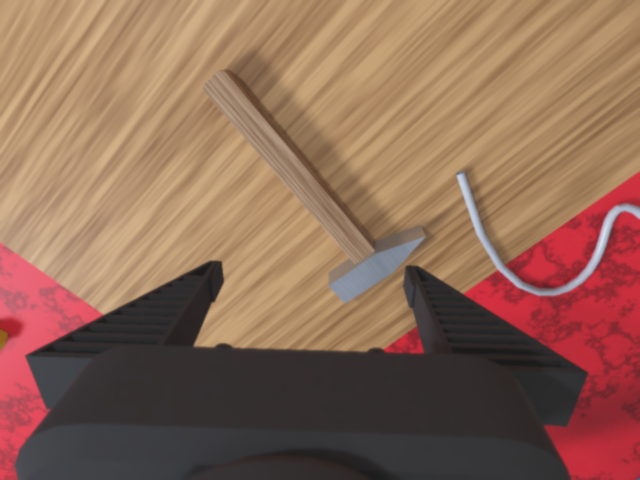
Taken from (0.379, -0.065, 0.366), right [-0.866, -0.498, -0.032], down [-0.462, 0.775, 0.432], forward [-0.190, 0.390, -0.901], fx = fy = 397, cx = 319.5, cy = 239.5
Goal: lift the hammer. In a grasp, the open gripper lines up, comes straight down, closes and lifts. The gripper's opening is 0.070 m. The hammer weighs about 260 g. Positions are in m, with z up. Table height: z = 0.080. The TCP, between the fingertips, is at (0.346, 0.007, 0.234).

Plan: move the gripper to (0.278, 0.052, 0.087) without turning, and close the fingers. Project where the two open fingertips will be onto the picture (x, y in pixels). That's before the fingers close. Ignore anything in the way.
(324, 259) and (412, 261)

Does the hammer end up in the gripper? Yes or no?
Yes
